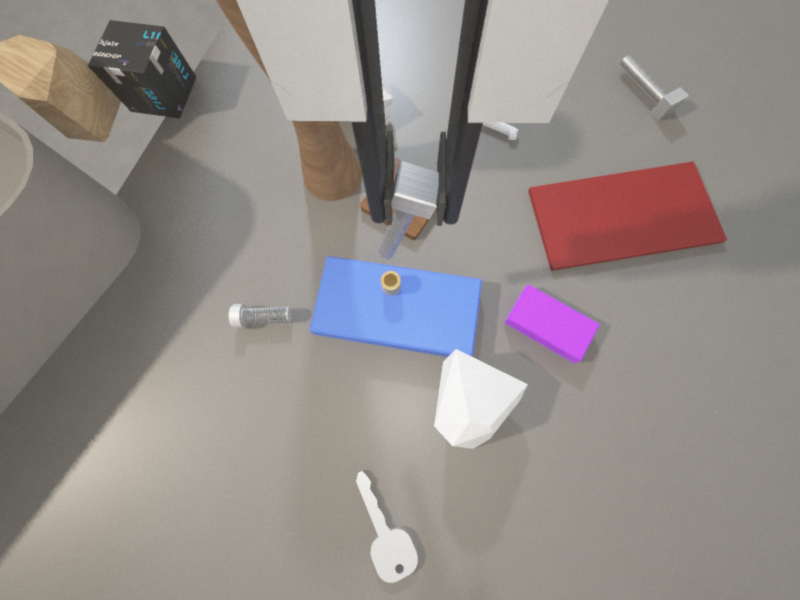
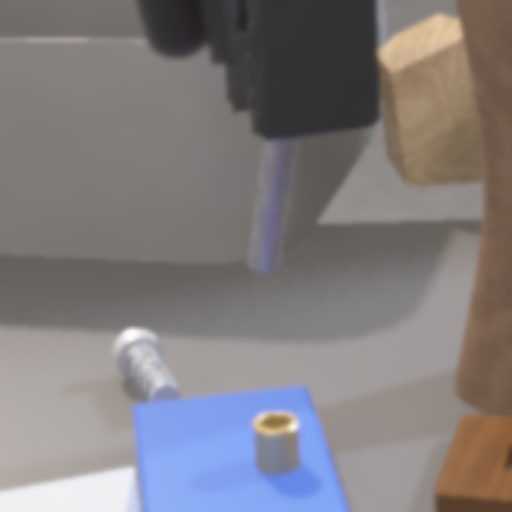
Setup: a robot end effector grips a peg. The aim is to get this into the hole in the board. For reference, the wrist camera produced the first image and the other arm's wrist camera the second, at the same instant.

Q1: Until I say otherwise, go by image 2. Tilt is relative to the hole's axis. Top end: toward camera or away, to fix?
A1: away

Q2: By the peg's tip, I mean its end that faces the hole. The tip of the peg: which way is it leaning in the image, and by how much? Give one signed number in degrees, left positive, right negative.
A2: 10°

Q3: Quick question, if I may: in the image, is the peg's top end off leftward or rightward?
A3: It is off 10° rightward.

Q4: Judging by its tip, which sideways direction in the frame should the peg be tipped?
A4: Right
